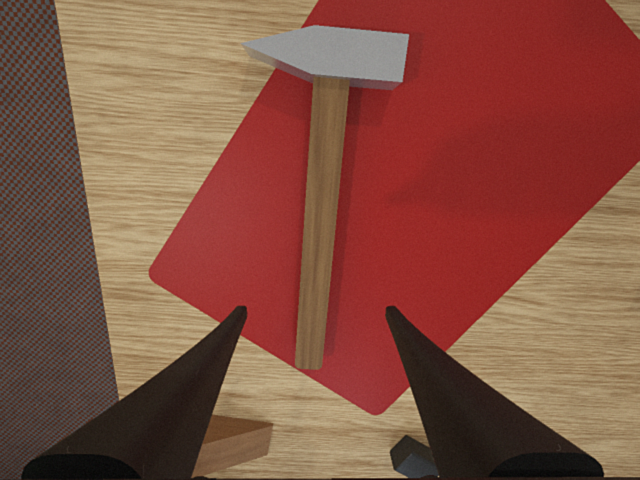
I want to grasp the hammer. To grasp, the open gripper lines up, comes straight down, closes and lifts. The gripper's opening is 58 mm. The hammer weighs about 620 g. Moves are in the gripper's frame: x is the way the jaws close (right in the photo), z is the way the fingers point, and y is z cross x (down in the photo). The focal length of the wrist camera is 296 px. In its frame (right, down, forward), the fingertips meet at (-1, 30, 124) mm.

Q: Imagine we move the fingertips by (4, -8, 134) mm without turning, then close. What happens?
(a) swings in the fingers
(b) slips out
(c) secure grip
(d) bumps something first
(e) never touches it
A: a

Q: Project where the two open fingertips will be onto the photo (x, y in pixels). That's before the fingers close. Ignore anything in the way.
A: (287, 221) and (355, 221)

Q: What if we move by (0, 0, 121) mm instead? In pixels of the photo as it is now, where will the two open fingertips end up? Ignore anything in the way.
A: (281, 234) and (352, 234)

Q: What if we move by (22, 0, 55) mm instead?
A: (304, 264) and (401, 264)

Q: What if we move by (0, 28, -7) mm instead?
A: (247, 379) and (384, 379)

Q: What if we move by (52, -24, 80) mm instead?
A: (351, 216) and (439, 217)

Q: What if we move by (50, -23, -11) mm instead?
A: (375, 270) and (534, 271)

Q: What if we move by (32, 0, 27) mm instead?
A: (322, 284) and (436, 284)

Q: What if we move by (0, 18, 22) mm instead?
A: (259, 319) and (373, 319)

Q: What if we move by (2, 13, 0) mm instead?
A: (253, 338) and (387, 338)
